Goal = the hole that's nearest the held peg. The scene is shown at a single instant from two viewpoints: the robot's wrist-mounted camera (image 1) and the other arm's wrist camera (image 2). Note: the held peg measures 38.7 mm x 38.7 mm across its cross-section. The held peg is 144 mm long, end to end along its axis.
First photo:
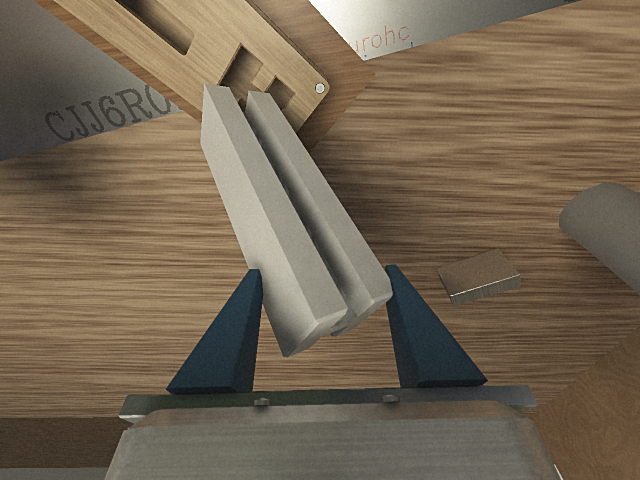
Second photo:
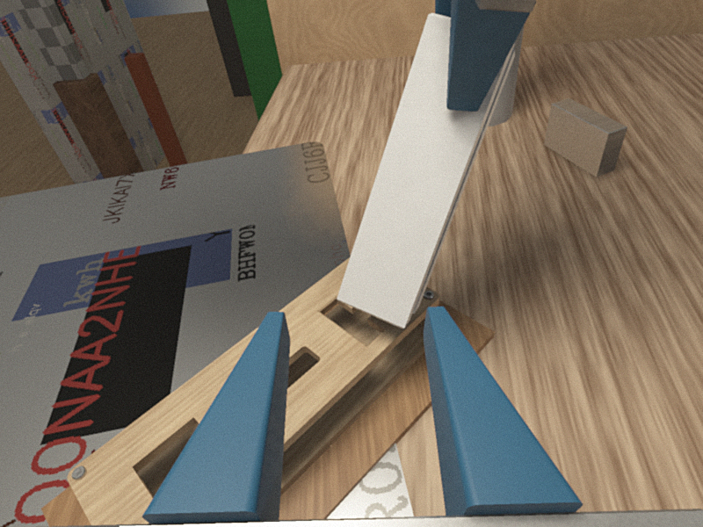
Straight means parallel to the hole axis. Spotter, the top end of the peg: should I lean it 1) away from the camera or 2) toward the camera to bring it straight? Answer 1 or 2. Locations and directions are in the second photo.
2
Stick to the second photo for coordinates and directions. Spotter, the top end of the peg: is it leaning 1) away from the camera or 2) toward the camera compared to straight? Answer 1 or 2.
1
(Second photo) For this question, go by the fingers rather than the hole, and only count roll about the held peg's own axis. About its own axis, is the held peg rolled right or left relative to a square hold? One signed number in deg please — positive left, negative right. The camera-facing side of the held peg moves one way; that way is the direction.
25
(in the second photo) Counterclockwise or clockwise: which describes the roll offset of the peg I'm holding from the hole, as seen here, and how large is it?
Counterclockwise, 22°.
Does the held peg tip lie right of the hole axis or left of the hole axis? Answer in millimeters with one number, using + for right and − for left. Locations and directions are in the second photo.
8
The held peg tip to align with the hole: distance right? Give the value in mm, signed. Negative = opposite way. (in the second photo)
-8
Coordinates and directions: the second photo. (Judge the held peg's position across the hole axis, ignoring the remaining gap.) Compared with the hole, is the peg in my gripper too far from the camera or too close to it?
It's too close to the camera.
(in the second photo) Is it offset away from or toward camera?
Toward
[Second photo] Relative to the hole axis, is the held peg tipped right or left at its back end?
Right
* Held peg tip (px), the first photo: (233, 117)
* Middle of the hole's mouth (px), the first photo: (251, 97)
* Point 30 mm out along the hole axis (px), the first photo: (241, 107)
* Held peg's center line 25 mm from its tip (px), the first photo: (246, 142)
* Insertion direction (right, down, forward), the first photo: [-0.01, -0.60, 0.80]
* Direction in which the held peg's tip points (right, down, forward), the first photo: [-0.44, -0.78, 0.44]
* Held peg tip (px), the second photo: (379, 304)
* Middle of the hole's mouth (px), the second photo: (365, 307)
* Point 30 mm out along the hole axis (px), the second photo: (360, 271)
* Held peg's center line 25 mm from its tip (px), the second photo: (393, 264)
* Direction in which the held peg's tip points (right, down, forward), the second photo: [-0.29, 0.91, 0.30]
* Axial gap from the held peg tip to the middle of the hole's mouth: 13 mm
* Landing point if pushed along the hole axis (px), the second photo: (380, 320)
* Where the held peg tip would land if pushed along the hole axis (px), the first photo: (238, 113)
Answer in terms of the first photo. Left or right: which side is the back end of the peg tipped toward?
Right
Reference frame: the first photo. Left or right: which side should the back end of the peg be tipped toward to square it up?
Left
